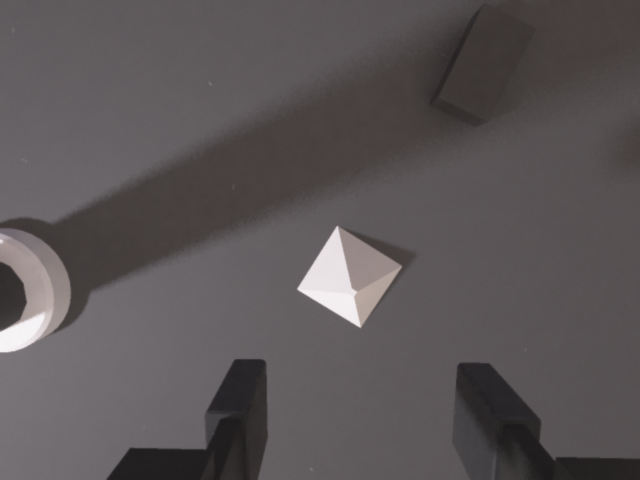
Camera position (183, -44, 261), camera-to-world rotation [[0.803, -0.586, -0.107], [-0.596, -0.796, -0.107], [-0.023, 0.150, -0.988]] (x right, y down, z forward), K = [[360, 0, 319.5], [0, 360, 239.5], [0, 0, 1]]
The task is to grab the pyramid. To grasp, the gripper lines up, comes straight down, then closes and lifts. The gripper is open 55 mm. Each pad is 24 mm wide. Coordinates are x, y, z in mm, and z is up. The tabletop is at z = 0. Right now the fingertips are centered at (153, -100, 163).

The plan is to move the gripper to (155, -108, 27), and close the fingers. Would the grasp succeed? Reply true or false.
false

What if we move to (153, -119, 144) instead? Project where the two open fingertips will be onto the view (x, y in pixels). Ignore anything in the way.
(308, 409) and (465, 412)

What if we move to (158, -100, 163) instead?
(283, 389) and (470, 393)

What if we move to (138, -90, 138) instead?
(230, 359) and (381, 361)

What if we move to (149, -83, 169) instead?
(214, 373) and (415, 376)

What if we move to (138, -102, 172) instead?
(224, 454) and (423, 458)

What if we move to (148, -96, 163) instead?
(247, 399) and (433, 402)

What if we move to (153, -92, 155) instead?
(256, 366) and (431, 369)

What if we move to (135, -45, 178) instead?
(64, 307) and (288, 310)
